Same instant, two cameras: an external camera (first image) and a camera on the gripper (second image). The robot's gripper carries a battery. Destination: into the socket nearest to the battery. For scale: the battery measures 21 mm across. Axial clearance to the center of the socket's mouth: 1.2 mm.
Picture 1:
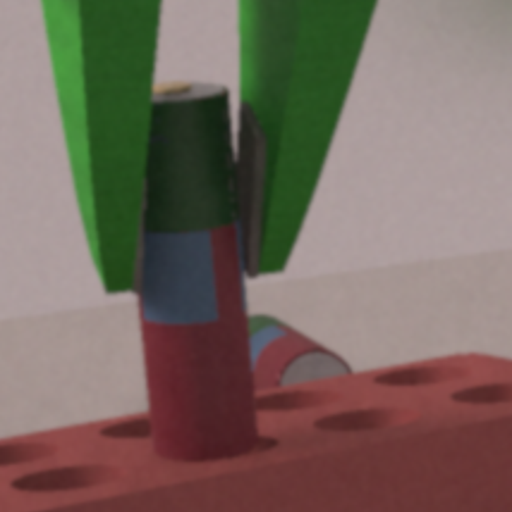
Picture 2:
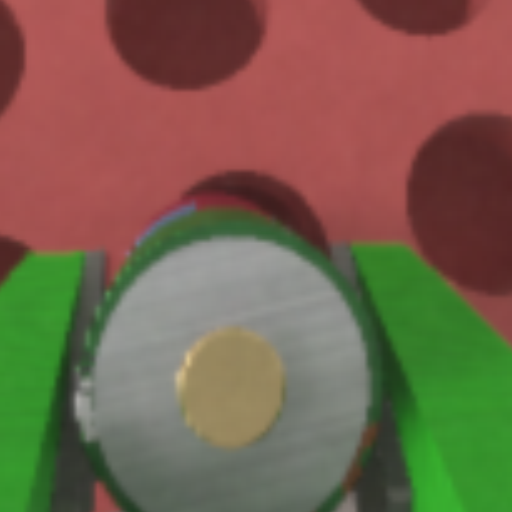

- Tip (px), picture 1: (206,446)
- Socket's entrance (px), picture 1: (222,447)
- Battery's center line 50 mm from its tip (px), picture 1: (182,196)
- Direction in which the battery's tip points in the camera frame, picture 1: [0.04, 0.92, 0.39]
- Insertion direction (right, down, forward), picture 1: [0.08, 0.95, 0.29]
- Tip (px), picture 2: (210,283)
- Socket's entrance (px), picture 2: (241,264)
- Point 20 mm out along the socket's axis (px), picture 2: (249,257)
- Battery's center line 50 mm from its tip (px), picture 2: (222,342)
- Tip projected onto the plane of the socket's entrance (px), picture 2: (210,283)
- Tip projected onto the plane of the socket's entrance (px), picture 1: (206,452)

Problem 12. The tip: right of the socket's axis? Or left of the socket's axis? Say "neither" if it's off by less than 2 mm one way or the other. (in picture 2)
Left

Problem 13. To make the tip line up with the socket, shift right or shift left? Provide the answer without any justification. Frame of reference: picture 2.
Right

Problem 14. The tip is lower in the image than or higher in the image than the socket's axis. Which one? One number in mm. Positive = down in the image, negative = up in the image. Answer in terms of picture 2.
2

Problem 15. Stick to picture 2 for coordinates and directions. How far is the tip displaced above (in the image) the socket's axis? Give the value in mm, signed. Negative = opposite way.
-2

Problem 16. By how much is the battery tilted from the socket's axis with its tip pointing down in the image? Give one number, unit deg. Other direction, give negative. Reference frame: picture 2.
-6.3
